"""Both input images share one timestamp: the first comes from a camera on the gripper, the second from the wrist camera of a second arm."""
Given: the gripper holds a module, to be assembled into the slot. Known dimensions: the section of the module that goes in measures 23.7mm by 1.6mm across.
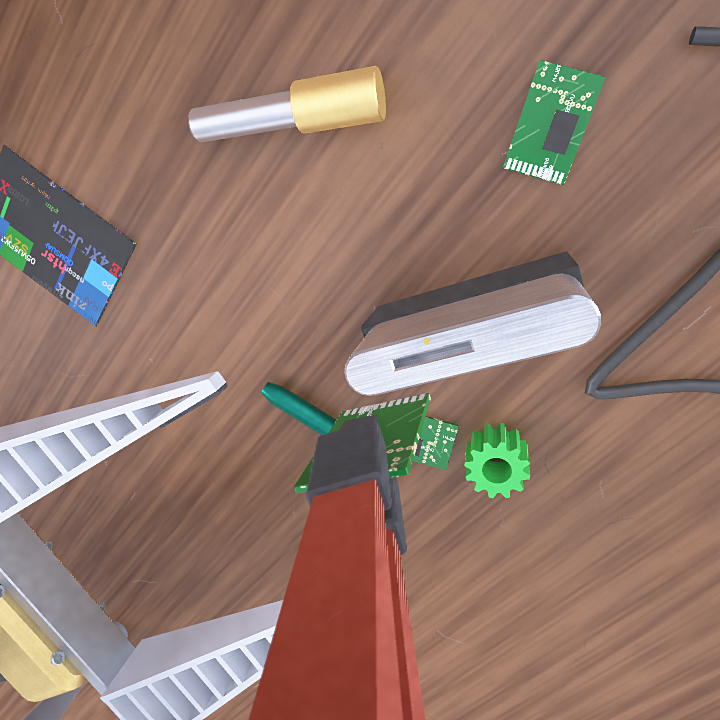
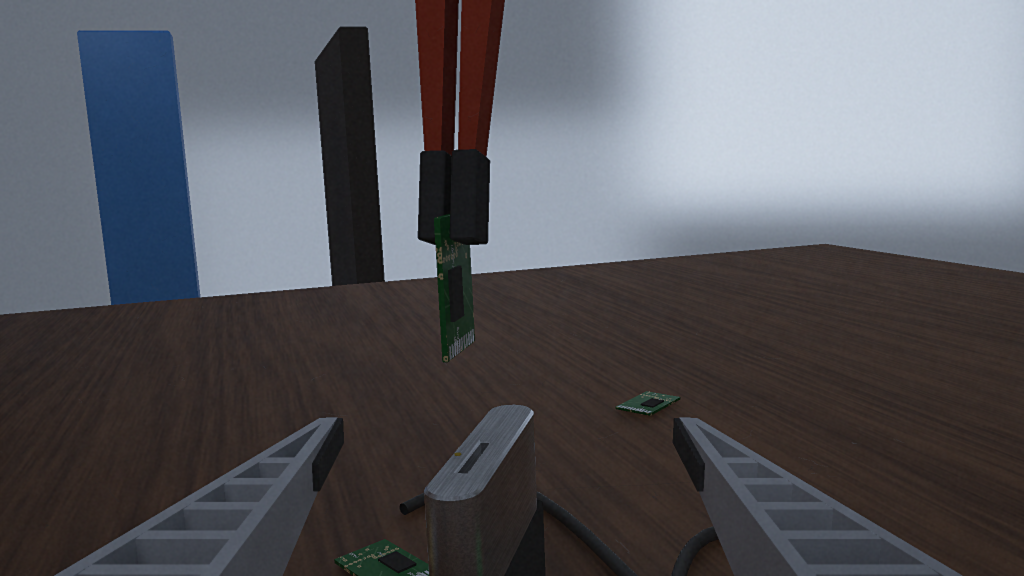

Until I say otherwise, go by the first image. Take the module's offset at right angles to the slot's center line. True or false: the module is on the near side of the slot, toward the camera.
False
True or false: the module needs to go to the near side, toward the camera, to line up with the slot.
True
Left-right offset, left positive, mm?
6.6 mm
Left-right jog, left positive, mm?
-6.6 mm
